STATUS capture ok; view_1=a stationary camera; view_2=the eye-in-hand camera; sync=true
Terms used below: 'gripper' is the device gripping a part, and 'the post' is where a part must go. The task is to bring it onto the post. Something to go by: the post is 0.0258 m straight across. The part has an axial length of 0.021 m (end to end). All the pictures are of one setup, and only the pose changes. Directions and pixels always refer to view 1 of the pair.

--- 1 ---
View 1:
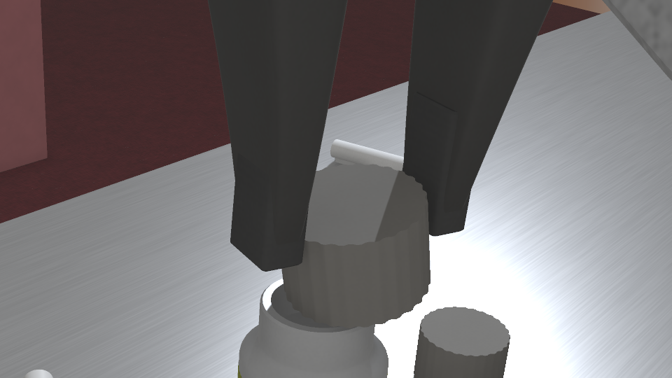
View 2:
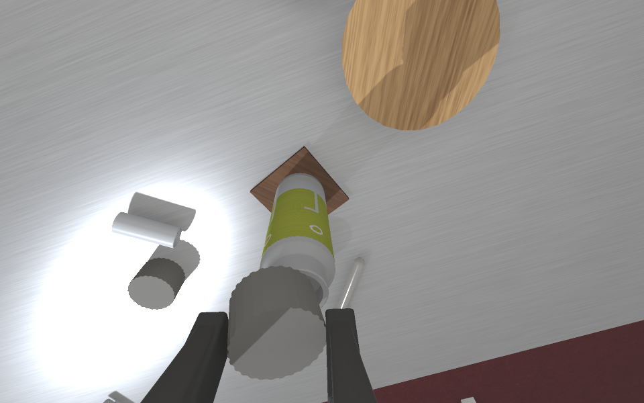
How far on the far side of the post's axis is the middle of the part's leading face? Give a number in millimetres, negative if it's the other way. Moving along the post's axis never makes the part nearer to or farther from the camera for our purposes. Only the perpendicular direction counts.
4.3
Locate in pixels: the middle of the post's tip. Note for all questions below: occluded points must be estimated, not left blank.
[318, 301]

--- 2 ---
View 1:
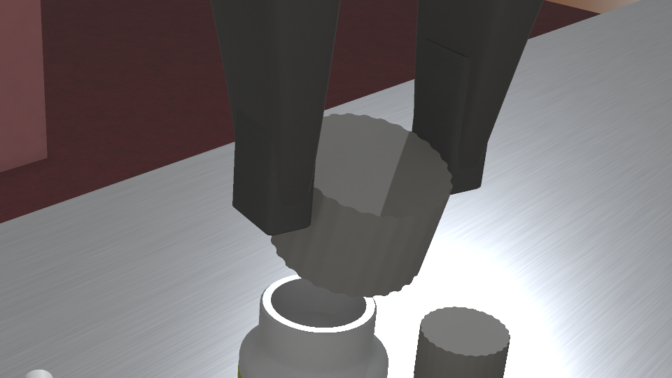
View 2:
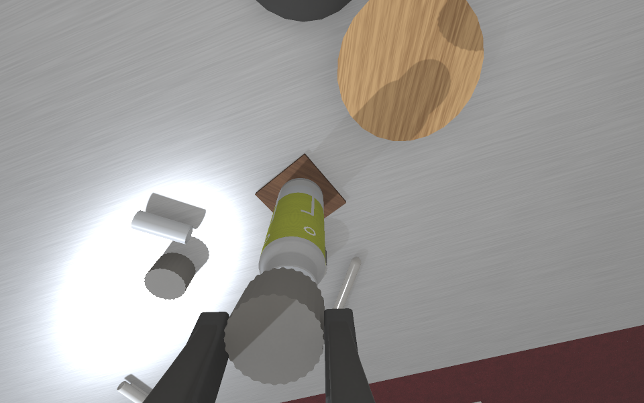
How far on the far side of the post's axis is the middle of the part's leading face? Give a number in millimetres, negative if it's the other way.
-5.8
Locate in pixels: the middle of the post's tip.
[318, 301]

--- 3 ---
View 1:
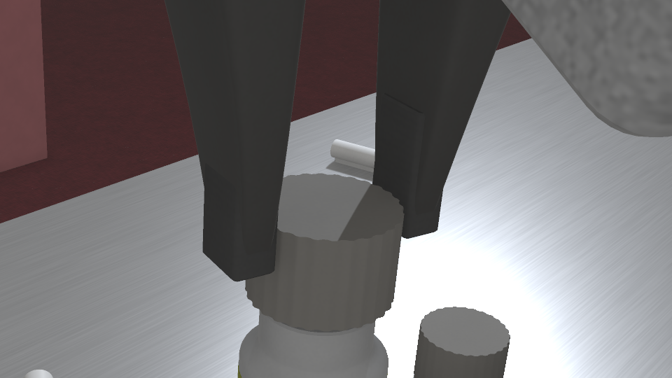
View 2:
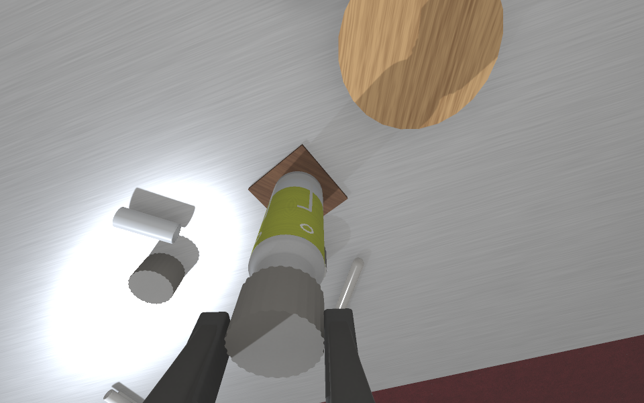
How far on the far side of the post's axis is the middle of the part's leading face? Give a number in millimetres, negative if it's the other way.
0.0
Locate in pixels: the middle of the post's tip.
[318, 301]

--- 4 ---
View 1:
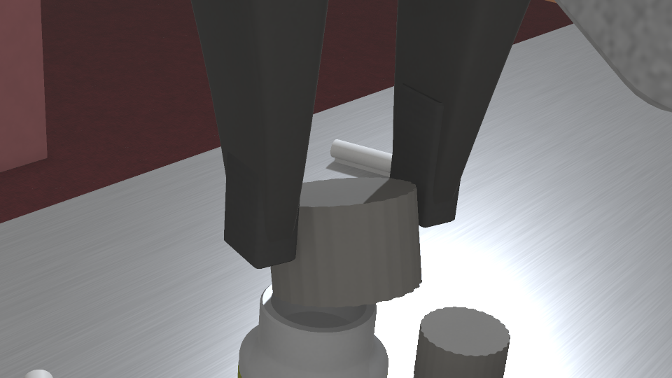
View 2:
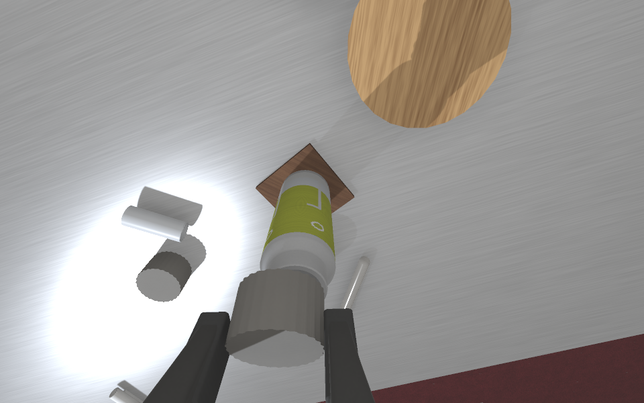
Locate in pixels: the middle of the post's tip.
[318, 301]
